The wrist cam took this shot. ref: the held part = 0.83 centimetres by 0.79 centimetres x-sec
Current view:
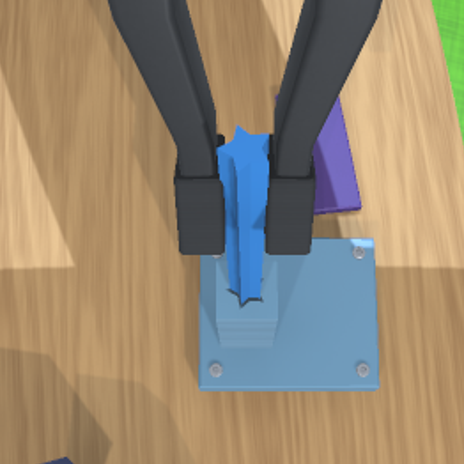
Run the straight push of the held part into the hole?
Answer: Yes. It's lined up and straight, so slide it straight in.
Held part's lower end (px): (246, 288)
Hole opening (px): (246, 289)
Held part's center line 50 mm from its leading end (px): (246, 221)
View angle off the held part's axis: 15 degrees
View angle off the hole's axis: 15 degrees
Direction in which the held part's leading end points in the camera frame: [0.00, 0.15, 0.99]
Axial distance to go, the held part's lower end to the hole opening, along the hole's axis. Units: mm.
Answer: Can't tell exactly from nearly end-on: roughly 0 to 15 mm. A look from the side would settle it.
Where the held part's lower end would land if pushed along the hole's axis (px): (246, 289)
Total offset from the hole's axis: 0.1 mm
